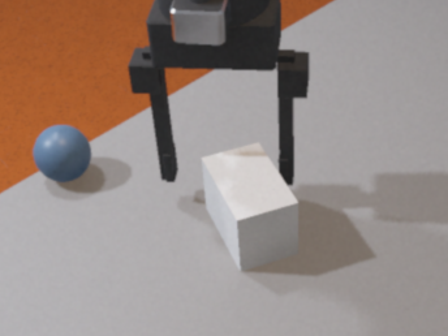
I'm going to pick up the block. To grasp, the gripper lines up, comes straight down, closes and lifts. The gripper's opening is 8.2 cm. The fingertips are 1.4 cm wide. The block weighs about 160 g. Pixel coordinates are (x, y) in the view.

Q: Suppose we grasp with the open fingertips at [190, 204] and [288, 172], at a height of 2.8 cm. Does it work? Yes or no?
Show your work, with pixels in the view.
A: Way in: clear.
The fingers overlap it by 2.4 cm from their tips.
Width at the pads: 4.6 cm
Once gripped, the pads press on it head-on.
Weight: about 160 g
Center of mass: [249, 205], 2.0 cm horizontally from the middle of where it's gripped
The pads can hold that.
Answer: Yes
